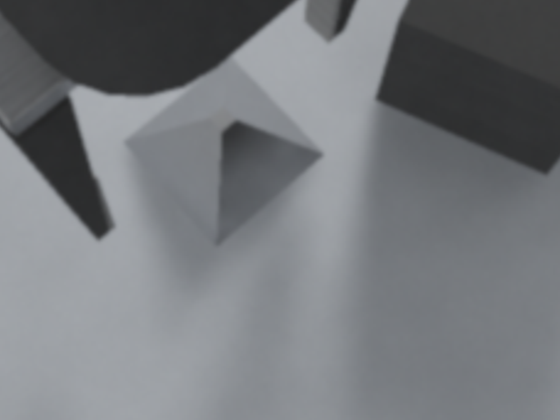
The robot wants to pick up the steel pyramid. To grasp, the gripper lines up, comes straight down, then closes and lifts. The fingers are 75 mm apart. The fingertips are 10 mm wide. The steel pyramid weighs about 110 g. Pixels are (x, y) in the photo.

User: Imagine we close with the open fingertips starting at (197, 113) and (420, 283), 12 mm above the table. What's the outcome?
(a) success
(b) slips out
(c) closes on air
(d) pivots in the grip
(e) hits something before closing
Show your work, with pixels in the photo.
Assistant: Way in: a finger hits the steel pyramid at (185, 120).
Answer: e
